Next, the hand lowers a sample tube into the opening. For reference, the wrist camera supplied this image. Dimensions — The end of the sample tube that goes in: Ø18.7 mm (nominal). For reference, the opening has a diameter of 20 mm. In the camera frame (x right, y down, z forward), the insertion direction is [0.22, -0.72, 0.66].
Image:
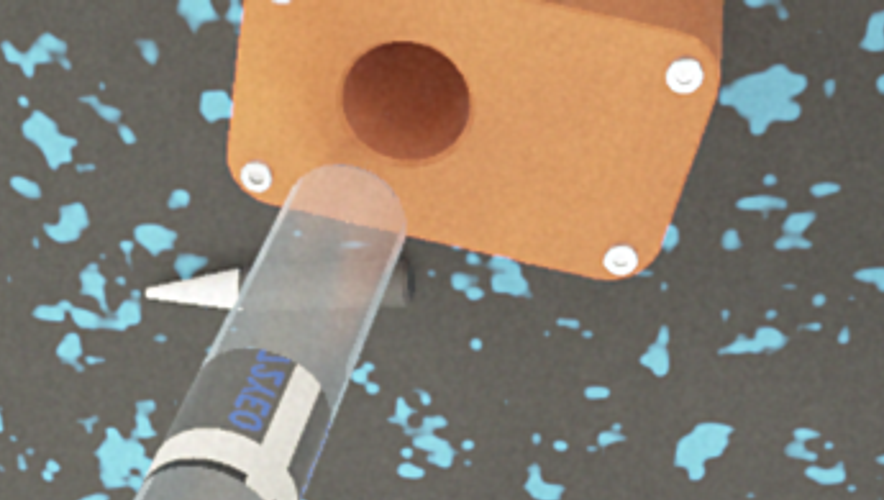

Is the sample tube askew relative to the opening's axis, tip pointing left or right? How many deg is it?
right, 4 degrees

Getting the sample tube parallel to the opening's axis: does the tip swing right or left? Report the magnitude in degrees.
left, 4 degrees
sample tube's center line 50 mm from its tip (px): [255, 420]
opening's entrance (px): [405, 105]
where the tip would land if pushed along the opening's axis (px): [366, 157]

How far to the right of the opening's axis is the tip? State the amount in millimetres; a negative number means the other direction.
-3.2

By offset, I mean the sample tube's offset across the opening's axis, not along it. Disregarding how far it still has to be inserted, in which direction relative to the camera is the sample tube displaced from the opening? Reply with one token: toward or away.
away

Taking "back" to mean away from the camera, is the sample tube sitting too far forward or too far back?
too far back
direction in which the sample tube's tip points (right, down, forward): [0.27, -0.70, 0.66]
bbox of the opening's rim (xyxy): [341, 43, 469, 163]
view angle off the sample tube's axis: 34 degrees
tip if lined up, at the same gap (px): [386, 164]
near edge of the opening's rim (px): [423, 46]
